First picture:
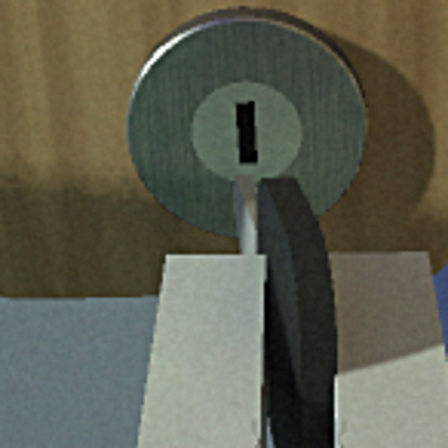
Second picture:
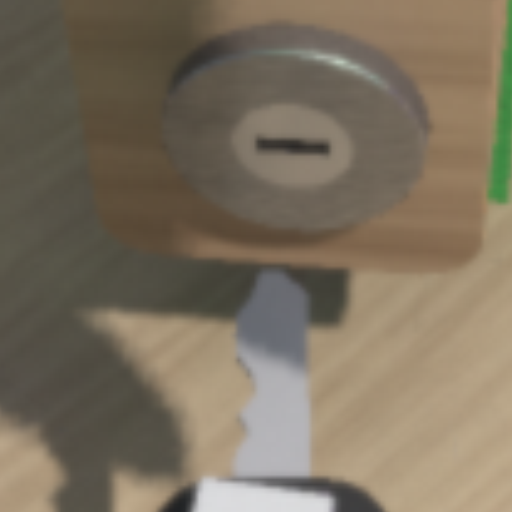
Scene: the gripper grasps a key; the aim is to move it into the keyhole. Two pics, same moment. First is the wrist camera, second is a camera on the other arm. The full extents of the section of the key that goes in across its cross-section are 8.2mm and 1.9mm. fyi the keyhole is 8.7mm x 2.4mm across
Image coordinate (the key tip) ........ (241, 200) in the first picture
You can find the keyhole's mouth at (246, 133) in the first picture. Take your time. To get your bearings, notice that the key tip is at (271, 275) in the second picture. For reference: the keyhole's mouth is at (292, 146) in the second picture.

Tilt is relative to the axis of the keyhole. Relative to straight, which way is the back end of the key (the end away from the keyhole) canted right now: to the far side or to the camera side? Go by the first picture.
Camera side

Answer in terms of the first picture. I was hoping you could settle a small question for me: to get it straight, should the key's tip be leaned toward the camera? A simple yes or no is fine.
Yes

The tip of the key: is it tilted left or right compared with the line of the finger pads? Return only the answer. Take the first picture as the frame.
Left

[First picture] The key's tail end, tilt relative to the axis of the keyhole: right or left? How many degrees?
8° right

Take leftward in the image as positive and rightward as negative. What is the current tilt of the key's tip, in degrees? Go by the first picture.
8°
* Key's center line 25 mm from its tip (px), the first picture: (272, 284)
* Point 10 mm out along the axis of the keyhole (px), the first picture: (244, 167)
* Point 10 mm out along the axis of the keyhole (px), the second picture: (280, 212)
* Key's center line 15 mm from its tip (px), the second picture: (271, 397)
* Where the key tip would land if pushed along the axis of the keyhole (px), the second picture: (293, 146)
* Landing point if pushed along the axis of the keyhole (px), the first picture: (246, 132)
